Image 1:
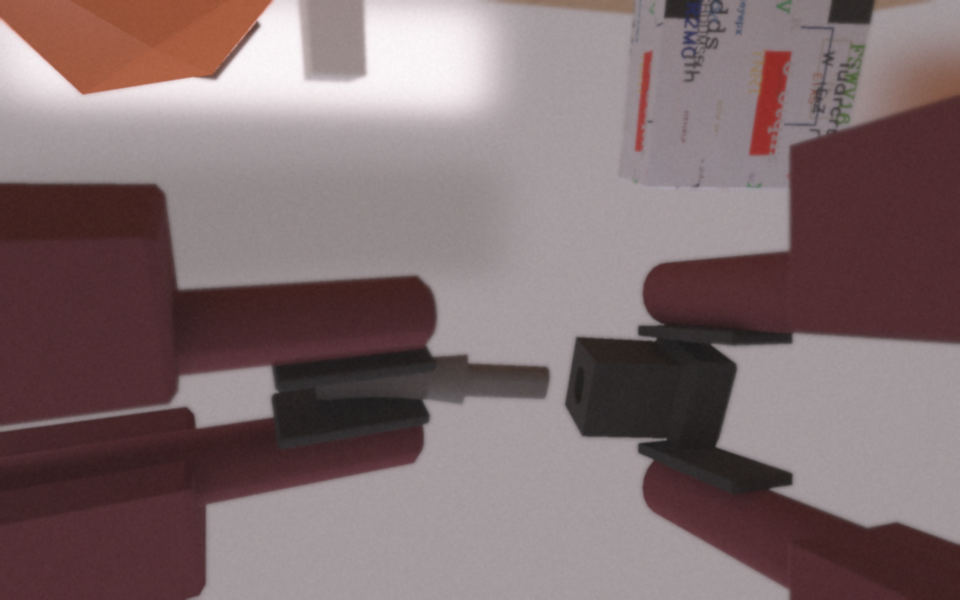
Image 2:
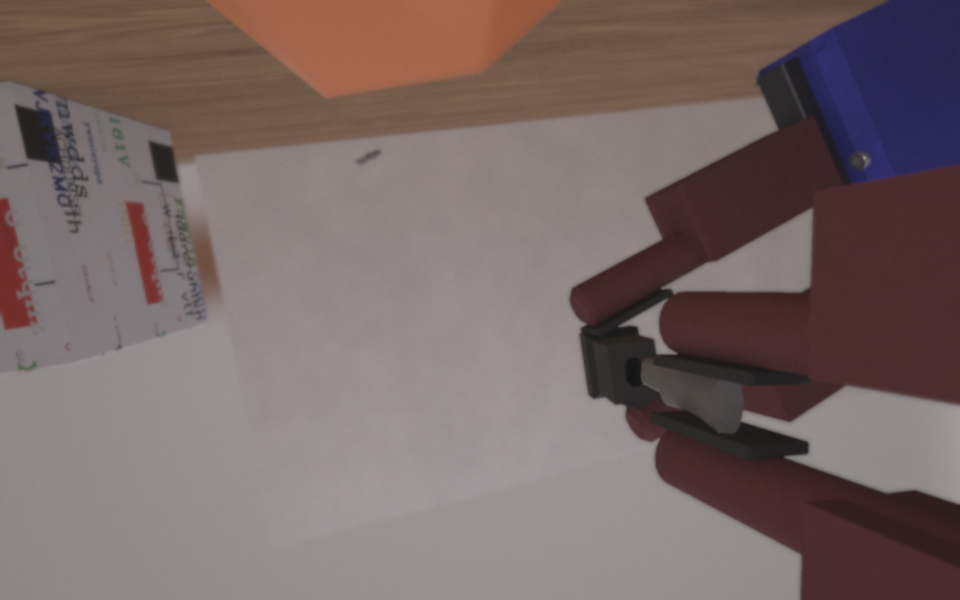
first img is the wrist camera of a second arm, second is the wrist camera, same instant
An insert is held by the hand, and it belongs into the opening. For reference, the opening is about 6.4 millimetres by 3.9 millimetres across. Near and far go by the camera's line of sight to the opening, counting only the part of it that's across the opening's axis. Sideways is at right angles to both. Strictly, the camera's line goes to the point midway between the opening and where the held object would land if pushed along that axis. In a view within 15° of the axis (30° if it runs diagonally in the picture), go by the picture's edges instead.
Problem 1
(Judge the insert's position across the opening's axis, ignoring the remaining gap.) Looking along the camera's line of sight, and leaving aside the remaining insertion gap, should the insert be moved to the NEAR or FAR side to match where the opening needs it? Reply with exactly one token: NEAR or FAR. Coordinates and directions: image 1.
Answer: FAR
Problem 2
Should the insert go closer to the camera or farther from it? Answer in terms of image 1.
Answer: Farther
